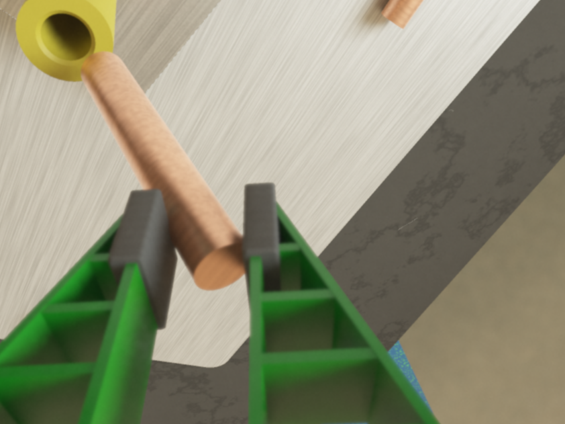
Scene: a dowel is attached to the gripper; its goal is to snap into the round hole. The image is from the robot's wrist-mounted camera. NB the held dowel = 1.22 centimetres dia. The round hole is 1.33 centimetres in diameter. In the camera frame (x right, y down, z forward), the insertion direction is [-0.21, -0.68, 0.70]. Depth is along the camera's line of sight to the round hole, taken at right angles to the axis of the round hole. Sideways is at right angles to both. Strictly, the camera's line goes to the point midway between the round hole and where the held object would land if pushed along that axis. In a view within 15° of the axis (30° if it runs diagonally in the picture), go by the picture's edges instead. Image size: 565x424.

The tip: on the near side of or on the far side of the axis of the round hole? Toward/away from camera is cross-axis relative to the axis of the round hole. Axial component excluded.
Far side

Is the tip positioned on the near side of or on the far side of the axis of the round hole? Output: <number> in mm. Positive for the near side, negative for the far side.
-2

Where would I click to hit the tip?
[103, 72]

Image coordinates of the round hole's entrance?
[66, 39]

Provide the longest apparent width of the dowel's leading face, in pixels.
45

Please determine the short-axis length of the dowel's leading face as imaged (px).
41

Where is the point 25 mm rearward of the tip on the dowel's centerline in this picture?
[132, 119]

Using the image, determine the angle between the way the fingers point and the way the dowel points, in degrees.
28.9

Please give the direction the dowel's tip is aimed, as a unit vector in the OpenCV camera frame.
[-0.49, -0.66, 0.57]

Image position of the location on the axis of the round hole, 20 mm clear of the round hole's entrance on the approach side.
[58, 70]

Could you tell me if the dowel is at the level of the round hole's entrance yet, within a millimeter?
No

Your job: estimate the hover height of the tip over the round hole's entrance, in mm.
10

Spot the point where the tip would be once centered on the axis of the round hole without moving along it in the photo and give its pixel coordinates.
[62, 53]

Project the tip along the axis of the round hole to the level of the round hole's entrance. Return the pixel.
[104, 58]
